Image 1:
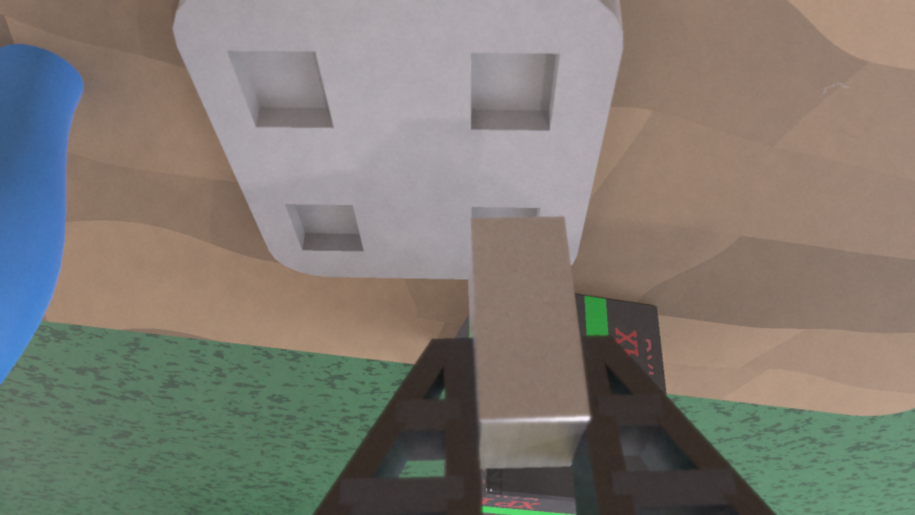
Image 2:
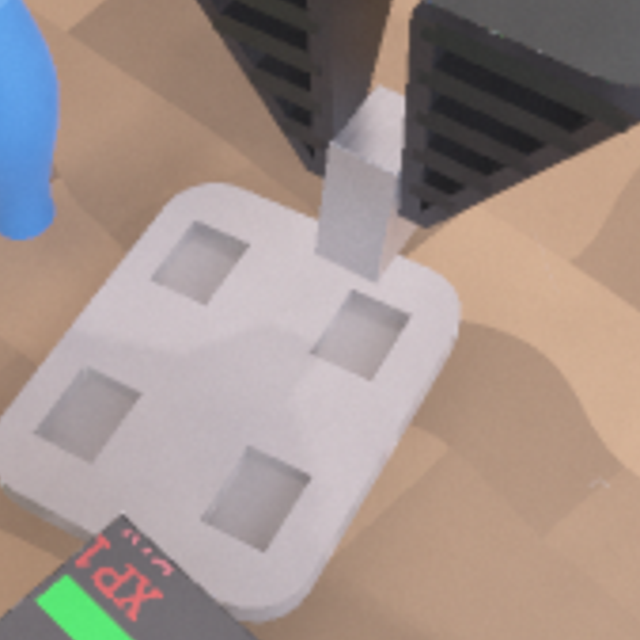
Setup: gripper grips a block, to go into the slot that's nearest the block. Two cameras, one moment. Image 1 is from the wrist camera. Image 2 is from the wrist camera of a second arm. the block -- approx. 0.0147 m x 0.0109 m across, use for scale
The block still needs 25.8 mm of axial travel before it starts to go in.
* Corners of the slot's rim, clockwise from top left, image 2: (351, 288), (412, 315), (371, 381), (309, 353)
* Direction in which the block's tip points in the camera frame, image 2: [-0.09, 0.58, 0.81]
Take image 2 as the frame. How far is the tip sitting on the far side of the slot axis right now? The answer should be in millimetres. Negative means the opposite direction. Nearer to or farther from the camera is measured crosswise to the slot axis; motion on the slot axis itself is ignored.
0
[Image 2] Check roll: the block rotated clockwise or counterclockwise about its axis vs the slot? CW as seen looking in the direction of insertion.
Clockwise
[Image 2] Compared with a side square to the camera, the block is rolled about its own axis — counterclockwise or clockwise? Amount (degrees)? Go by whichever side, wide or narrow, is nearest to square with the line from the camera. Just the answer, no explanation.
Clockwise, 21°
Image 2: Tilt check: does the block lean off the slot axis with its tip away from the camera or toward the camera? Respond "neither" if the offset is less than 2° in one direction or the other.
neither
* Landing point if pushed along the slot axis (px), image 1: (512, 93)
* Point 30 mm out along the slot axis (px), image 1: (513, 281)
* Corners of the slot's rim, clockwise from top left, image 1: (469, 52), (560, 53), (550, 130), (470, 129)
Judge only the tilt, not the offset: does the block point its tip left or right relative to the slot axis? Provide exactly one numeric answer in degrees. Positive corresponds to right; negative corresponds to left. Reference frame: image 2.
-4
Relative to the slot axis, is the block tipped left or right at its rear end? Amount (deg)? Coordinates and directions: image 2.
Right, 4°
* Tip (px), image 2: (367, 238)
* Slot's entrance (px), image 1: (512, 94)
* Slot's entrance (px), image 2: (361, 334)
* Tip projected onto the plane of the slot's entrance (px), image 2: (361, 333)
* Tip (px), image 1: (513, 251)
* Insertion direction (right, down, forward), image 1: [0.03, -0.86, 0.50]
